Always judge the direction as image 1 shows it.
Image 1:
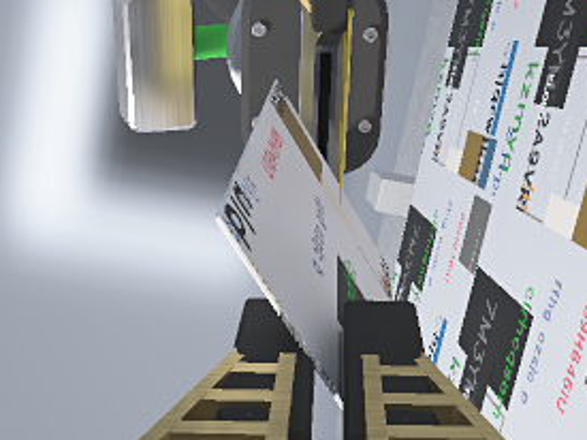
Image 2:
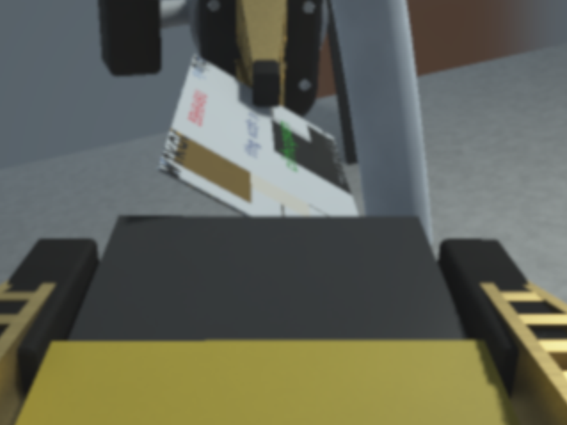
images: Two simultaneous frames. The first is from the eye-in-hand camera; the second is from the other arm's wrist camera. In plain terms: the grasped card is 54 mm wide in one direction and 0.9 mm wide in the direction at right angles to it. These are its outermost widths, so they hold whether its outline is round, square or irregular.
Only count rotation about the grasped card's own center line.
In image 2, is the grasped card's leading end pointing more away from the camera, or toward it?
toward

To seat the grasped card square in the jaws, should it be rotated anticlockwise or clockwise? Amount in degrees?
31° clockwise

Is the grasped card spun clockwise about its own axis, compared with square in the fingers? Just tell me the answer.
no
